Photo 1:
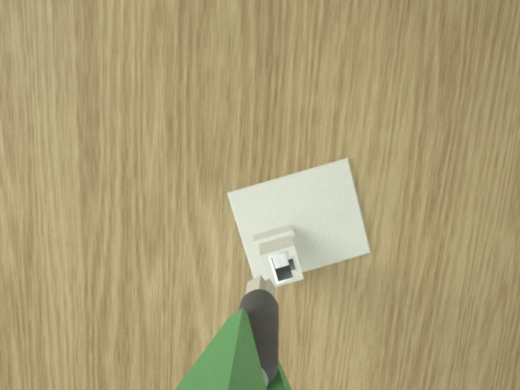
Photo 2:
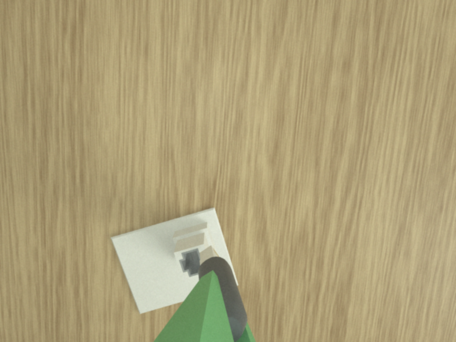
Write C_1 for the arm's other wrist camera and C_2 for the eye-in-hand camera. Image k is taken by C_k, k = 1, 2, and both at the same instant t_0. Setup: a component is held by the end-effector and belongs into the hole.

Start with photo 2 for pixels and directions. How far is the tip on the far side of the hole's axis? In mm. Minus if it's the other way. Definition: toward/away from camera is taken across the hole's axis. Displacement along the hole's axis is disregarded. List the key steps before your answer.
Photo 2: tip at [211, 257], hole at [193, 262]
Photo 1: tip at [261, 288], hole at [282, 267]
Let g be the gap along the axis, d the offset away from photo 2's camera, and s the offset to the right in photo 2
s ≈ 8.9 mm
In photo 2 it looks -3.1 mm out along the axis: 0.44 g + 0.89 d - 0.05 s = -3.1
In photo 1 it looks 6.5 mm out along the axis: 0.38 g - 0.87 d - 0.3 s = 6.5
Solving: g = 8.1 mm, d = -7.0 mm
=> -7.0
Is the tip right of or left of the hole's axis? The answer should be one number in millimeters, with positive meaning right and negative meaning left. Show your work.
Tip at [211, 257], hole at [193, 262]
Gap along the axis ≈ 8.1 mm
Pushed straight in, it lands at [212, 250]
Its miss has a component of 17.6 px right
Scale that way ≈ 1.98 px/mm
Offset = 17.6 / 1.98 = 8.9 mm
=> 8.9
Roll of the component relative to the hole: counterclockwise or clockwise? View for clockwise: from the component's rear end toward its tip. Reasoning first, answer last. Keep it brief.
Across its tip, its midline runs from [204, 263] to [219, 252]
Matched to the hole, that would run from [203, 260] to [220, 254]
So it's rolled about 17° counterclockwise
=> counterclockwise
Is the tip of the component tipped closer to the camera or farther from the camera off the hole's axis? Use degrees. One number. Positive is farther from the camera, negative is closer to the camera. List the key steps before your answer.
Tip at [211, 257]
10 mm back along its center line: [214, 267]
If it were straight, that would be at [211, 267]
The difference has a component of 0.6 px closer to the camera
At about 2.05 px/mm, that's 0.6 / 2.05 = 0.3 mm
Its rear end leans asin(0.3 / 10) = 2° that way, so its tip points farther from the camera
=> 2
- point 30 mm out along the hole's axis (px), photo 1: [290, 298]
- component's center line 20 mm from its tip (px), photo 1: [258, 313]
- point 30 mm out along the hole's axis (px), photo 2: [189, 295]
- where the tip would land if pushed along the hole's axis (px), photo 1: [260, 281]
